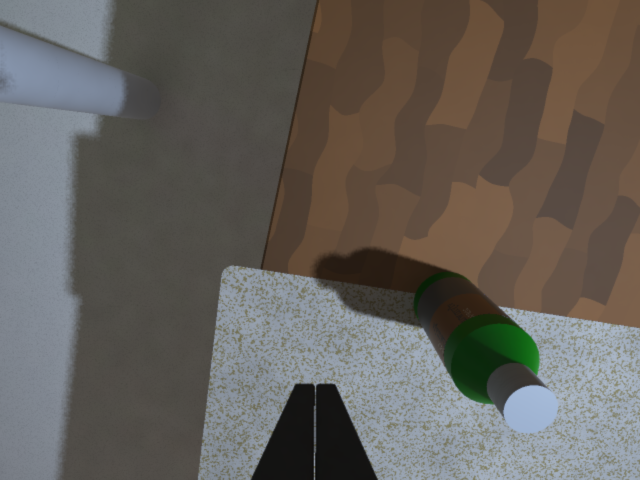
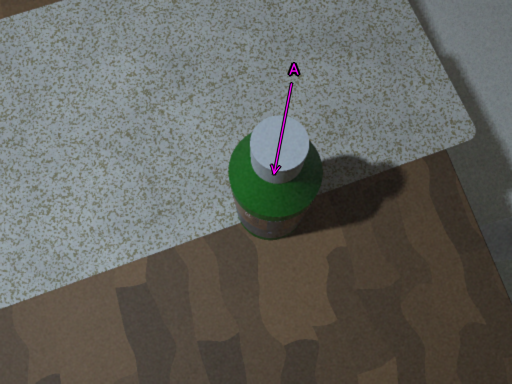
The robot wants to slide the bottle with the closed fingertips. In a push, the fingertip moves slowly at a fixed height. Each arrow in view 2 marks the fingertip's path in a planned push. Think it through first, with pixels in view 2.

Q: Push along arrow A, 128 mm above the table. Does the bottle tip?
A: Center of mass: (272, 188)
Path: (291, 83) to (274, 173)
The push is 128 mm up, and the edge of the base is 27 mm past the center of mass.
Tipping takes table friction over about 0.2, and most tables have more.
Answer: Yes.
